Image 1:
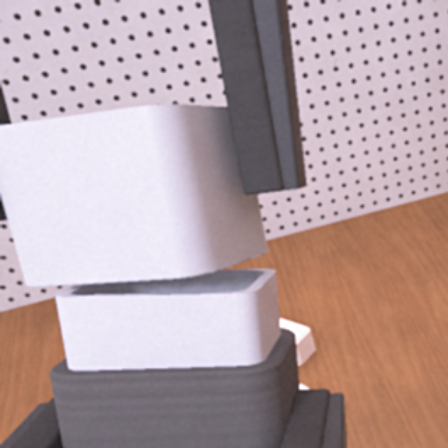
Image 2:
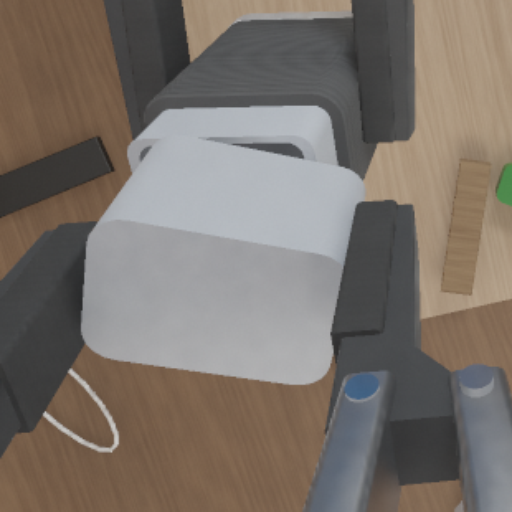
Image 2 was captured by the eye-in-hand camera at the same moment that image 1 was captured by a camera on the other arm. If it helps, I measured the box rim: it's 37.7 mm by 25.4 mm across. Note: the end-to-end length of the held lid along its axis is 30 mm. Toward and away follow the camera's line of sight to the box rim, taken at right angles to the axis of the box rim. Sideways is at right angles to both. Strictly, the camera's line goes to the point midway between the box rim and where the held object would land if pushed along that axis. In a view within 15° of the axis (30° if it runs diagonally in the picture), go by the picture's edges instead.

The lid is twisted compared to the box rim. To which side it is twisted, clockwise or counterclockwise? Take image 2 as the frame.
Clockwise
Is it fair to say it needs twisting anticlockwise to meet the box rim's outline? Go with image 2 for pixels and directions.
Yes
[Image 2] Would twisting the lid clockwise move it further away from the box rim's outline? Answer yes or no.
Yes
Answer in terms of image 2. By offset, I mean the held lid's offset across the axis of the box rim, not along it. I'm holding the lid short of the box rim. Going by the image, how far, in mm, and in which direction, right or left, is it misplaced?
6.3 mm, right
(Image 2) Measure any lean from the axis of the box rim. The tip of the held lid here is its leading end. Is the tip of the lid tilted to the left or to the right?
The tip is tilted to the left.
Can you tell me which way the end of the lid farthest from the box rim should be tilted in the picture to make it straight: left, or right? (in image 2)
Left
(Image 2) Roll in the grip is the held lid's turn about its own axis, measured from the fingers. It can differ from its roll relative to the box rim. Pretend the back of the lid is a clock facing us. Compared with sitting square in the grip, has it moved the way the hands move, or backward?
It has moved the way the hands move, 18°.
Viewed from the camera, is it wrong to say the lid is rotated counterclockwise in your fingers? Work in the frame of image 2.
Yes
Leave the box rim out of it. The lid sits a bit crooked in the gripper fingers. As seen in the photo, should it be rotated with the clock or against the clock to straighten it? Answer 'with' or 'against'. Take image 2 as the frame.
against
